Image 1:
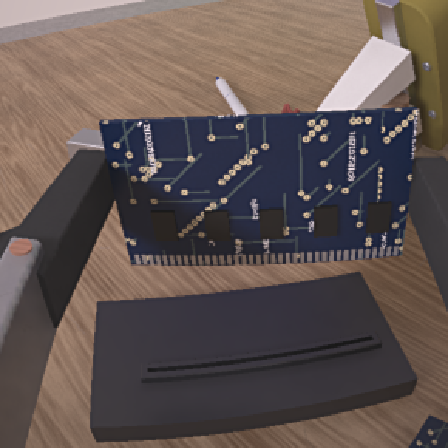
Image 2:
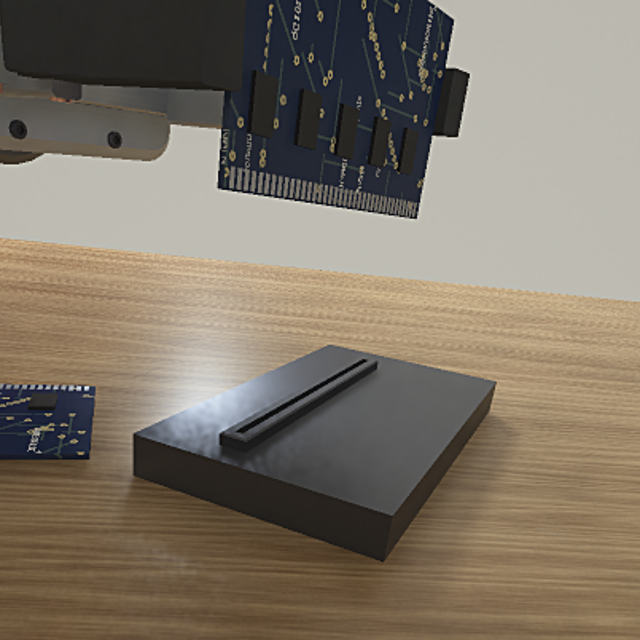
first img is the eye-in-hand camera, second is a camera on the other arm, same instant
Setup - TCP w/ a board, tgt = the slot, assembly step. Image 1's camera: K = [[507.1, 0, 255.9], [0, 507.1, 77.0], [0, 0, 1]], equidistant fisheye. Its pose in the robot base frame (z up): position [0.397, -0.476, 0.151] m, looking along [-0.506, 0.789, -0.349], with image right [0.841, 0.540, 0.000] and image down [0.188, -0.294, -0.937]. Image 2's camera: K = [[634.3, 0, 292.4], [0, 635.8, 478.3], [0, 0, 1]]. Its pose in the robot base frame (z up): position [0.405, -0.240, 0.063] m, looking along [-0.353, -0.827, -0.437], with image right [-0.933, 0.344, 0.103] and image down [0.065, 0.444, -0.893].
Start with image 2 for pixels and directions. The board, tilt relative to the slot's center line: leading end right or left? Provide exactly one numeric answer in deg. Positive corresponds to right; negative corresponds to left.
-1.2
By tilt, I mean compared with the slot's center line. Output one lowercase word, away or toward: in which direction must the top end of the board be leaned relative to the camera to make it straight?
toward
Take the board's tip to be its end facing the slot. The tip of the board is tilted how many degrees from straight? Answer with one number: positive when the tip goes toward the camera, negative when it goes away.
+3.0°
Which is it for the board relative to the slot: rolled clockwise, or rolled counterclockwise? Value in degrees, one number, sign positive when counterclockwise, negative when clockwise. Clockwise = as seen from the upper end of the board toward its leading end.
-11.8
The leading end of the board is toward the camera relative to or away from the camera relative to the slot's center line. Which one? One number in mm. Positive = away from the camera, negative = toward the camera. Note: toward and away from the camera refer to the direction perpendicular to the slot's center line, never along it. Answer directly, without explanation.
-0.1
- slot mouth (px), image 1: (263, 357)
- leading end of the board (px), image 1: (265, 263)
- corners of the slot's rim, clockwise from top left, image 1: (151, 367), (368, 336), (370, 340), (151, 372)
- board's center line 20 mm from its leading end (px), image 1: (261, 205)
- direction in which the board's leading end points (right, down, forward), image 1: [0.06, 0.93, 0.36]
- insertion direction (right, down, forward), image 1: [0.00, 0.94, 0.35]
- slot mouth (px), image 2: (314, 389)
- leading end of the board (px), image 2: (336, 207)
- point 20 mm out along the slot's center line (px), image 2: (324, 310)
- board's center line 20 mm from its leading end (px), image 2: (350, 106)
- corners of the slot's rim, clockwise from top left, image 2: (237, 429), (361, 359), (367, 361), (245, 431)
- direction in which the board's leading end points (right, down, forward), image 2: [-0.13, 0.91, 0.39]
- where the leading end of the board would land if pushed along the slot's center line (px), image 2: (314, 389)
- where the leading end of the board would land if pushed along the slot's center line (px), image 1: (264, 357)
